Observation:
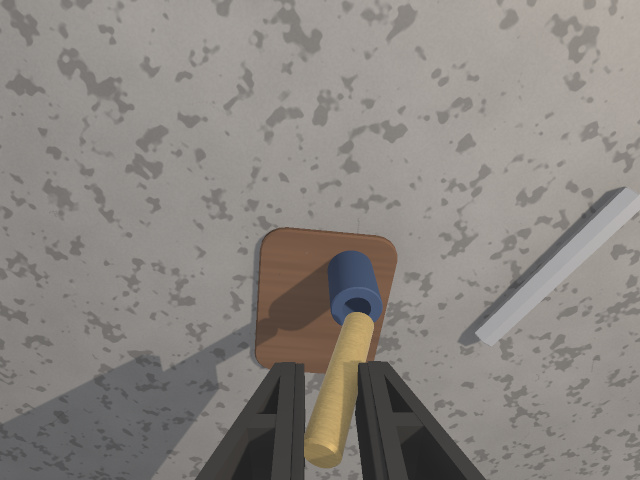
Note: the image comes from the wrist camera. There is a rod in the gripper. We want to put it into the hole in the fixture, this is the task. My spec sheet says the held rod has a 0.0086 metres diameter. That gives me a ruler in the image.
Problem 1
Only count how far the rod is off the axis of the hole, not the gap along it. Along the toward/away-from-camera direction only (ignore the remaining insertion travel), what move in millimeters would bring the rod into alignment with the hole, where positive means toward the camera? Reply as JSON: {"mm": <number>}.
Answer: {"mm": -1}
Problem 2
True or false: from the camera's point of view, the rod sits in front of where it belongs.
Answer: True
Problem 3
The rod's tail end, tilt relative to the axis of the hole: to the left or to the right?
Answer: Left
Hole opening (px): (356, 309)
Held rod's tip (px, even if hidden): (359, 322)
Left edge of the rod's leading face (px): (347, 322)
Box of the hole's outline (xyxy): [342, 297, 371, 320]
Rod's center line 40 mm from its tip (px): (323, 445)
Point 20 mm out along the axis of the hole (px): (364, 356)
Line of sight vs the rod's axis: 40°
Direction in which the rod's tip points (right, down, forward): [0.28, -0.44, 0.85]
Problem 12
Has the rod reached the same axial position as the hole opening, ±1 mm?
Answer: No
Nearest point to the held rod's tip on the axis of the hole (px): (359, 324)
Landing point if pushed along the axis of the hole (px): (357, 307)
